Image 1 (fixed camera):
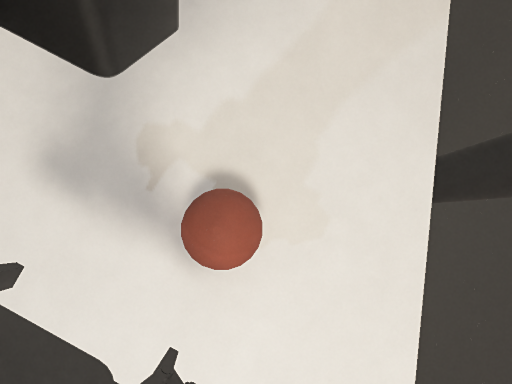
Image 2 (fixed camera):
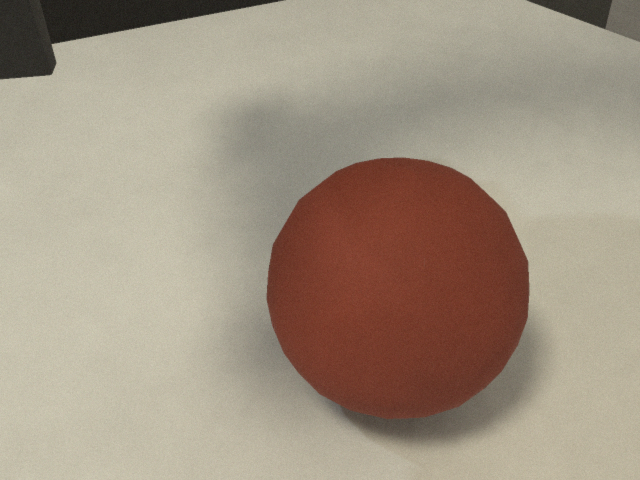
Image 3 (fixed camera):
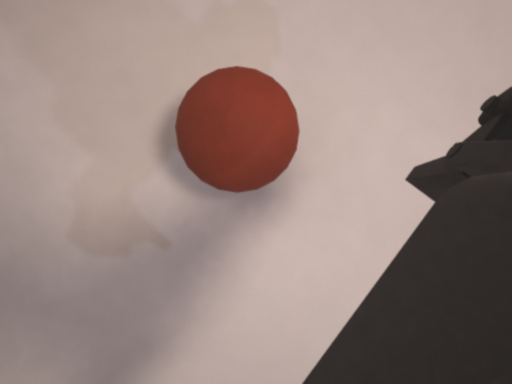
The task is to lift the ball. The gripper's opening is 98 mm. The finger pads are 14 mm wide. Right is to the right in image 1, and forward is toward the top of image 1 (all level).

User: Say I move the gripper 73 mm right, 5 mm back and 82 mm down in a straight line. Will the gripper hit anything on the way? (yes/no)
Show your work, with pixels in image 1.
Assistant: Path of the gripper's tip: (90, 317) to (229, 289)
Height above the table: 106 mm to 23 mm
Nothing is in the way.
Answer: no
